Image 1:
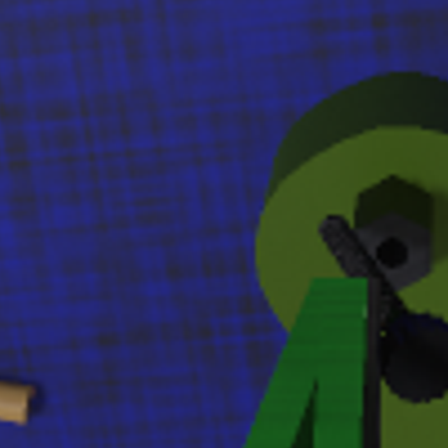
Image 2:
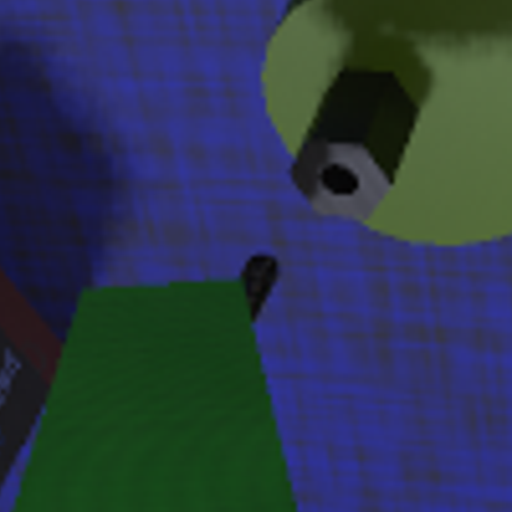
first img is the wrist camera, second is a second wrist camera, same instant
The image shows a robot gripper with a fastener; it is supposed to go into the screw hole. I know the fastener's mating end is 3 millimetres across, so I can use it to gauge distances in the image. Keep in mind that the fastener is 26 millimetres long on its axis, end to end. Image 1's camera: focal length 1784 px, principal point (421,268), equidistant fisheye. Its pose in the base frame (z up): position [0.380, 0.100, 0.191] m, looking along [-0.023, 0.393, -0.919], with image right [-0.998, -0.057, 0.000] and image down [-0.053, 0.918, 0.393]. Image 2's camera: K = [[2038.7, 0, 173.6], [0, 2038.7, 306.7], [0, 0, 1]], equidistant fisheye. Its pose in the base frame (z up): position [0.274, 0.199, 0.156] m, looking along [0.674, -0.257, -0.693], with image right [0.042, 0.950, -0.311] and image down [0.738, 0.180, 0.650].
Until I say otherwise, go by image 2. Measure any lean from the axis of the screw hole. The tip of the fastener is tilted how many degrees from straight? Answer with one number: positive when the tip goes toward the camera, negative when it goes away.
-20°
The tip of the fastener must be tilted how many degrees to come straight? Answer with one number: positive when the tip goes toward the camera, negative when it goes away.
+20°
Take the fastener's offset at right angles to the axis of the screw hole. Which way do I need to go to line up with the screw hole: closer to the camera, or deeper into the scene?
Closer to the camera.
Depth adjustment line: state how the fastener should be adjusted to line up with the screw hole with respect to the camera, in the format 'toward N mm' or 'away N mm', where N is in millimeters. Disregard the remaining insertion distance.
toward 6.9 mm
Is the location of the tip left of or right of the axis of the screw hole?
left
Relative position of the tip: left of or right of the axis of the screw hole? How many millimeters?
left, 2.9 mm
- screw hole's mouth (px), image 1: (392,253)
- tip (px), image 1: (332,227)
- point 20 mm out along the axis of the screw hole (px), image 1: (389,341)
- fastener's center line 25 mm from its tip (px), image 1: (422,359)
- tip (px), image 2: (263,269)
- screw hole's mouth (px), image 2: (339,180)
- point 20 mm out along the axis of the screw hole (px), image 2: (272,341)
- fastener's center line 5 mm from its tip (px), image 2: (251,291)
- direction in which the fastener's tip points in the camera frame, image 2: [0.24, -0.37, 0.90]
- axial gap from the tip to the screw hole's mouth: 6.0 mm
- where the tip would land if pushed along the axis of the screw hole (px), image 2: (283,223)
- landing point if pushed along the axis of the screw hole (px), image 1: (335,204)
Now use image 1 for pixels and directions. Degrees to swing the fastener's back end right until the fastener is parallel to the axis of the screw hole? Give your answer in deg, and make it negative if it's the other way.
-20
